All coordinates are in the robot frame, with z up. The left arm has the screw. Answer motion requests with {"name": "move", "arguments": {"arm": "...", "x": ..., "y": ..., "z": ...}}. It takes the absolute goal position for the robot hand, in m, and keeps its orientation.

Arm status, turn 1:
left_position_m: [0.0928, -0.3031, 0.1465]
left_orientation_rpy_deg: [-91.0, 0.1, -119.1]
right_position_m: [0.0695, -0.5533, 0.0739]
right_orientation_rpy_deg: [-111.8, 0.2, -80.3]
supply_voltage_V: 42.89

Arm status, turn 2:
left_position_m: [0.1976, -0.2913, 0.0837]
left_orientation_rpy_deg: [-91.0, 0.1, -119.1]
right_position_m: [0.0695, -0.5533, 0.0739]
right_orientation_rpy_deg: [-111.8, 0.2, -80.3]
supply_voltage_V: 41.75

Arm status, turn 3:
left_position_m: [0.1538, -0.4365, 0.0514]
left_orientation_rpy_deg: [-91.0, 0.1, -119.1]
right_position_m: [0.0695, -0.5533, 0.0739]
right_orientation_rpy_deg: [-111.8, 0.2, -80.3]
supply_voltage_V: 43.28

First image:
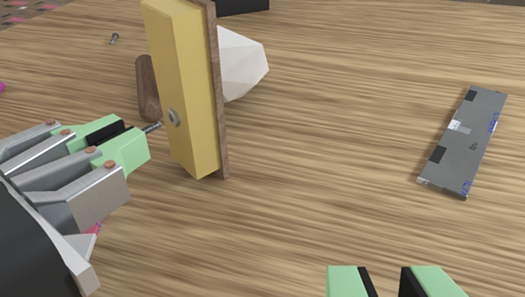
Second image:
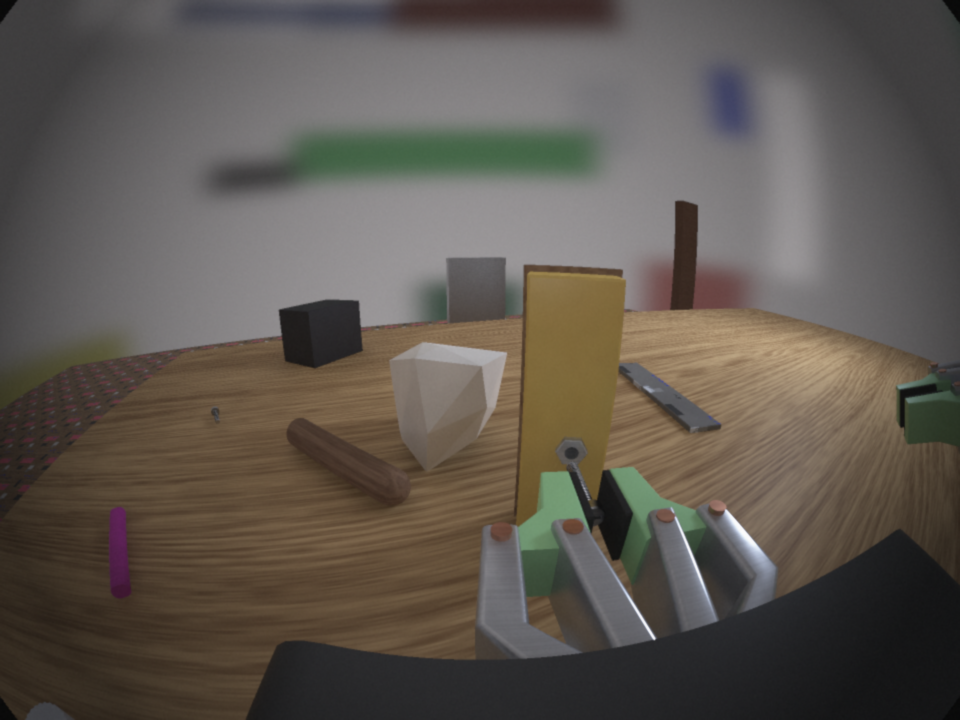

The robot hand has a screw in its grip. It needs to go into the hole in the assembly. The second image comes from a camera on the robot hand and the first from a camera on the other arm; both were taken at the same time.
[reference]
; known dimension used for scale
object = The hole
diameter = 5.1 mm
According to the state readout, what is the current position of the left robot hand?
[0.1538, -0.4365, 0.0514]
